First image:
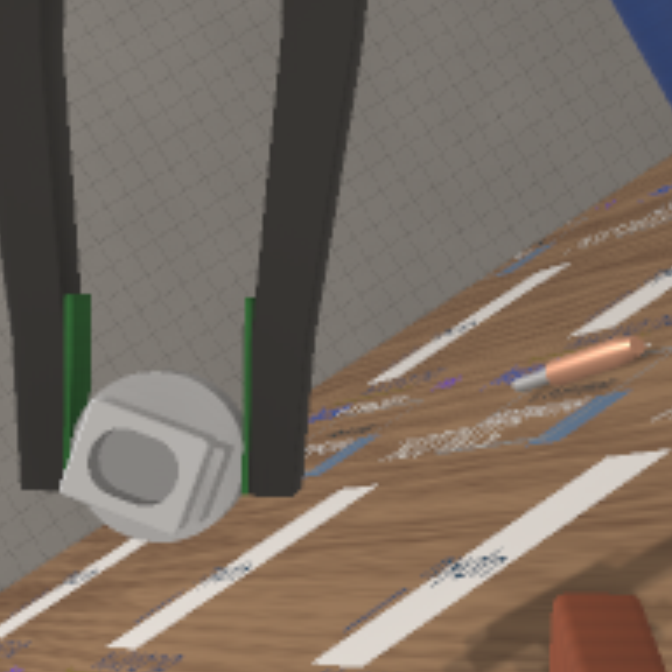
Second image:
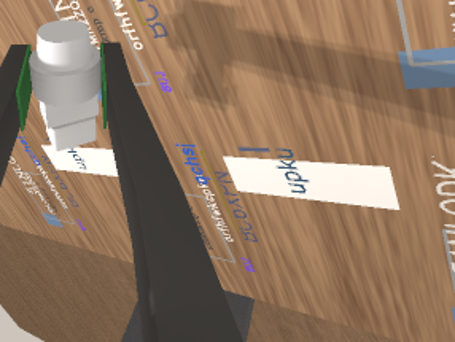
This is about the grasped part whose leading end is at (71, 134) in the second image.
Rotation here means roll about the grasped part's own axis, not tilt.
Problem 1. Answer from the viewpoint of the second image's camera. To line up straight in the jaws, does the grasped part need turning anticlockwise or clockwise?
Clockwise
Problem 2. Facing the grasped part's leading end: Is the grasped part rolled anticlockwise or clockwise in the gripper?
Clockwise
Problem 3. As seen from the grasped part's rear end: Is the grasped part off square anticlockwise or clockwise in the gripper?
Anticlockwise
